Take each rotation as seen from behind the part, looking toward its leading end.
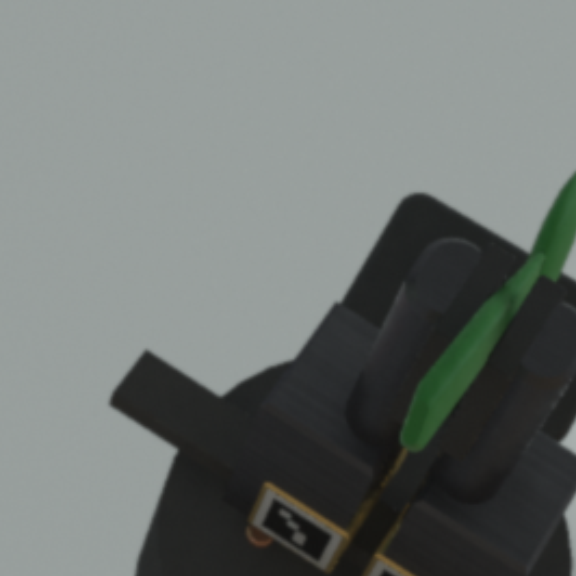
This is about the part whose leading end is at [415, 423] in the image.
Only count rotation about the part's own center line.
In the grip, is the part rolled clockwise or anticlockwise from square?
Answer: Clockwise
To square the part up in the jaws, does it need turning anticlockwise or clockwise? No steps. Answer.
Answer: Anticlockwise
